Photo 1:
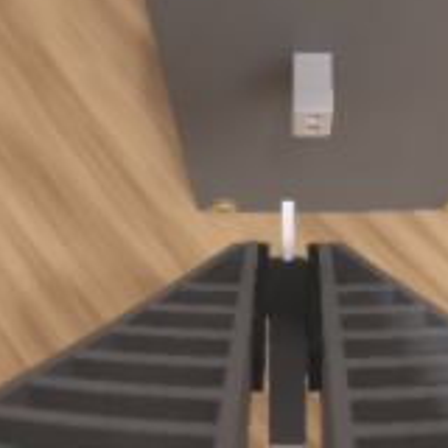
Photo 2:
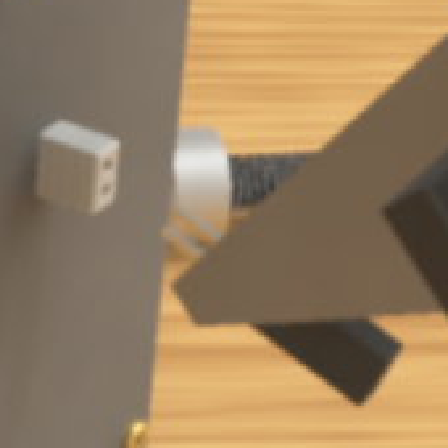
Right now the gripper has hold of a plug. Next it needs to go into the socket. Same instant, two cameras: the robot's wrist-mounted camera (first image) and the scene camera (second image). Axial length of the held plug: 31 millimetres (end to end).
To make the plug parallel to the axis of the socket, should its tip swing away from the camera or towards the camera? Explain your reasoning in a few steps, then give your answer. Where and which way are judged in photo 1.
If it were straight, the plug would be seen about 71° from end-on
It's seen about 91° from end-on
Its rear end leans 91 - 71 = 20° away from the camera, so its tip points towards the camera
So: away
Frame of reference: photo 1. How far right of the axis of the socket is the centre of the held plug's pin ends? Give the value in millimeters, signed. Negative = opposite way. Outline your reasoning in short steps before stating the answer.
Tip at (287,201), socket at (312,124)
Gap along the axis ≈ 10.6 mm
Pushed straight in, it lands at (288,125)
Its miss has a component of 23.8 px left
Scale that way ≈ 7.7 px/mm
Offset = 23.8 / 7.7 = 3.1 mm
So: -3.1
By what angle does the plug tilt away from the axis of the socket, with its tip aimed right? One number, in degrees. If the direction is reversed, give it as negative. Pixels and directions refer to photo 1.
-1
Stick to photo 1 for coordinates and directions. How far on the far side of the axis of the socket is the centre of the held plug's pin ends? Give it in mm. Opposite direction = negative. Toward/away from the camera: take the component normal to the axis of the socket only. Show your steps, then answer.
Photo 1: tip at (287,201), socket at (312,124)
Photo 2: tip at (169,219), socket at (106,178)
Let g be the gap along the axis, d the offset away from photo 1's camera, and s the offset to the right in photo 1
s ≈ -3.1 mm
In photo 1 it looks 9.9 mm out along the axis: 0.91 g + 0.41 d + 0.01 s = 9.9
In photo 2 it looks 2.1 mm across the axis (down is positive): 0.85 d - 0.53 s = 2.1
Solving: g = 10.7 mm, d = 0.5 mm
So: 0.5
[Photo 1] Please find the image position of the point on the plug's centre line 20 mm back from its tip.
(287,354)
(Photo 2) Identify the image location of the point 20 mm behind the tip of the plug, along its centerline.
(304,319)
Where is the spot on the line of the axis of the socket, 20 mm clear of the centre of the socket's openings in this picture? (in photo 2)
(251,230)
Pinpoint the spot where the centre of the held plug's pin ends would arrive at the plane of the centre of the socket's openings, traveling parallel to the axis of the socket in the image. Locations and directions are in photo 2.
(93,192)
